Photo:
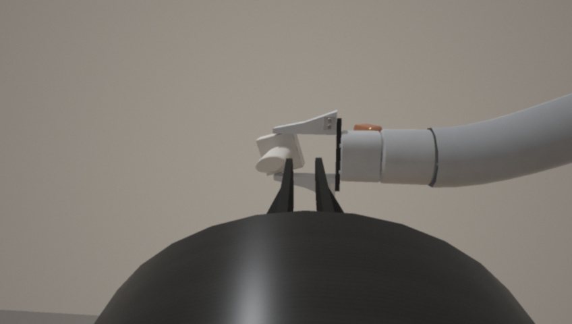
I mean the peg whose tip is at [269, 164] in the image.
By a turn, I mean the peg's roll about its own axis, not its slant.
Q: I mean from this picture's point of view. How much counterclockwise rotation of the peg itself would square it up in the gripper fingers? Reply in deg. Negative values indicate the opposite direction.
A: -16.0

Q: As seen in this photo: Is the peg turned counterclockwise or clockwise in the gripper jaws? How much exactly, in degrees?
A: counterclockwise, 16.0 degrees

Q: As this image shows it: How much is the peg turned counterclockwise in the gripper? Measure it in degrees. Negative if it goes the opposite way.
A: +16.0

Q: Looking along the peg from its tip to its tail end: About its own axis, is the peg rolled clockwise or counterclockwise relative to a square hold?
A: counterclockwise

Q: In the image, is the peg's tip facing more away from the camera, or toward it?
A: toward
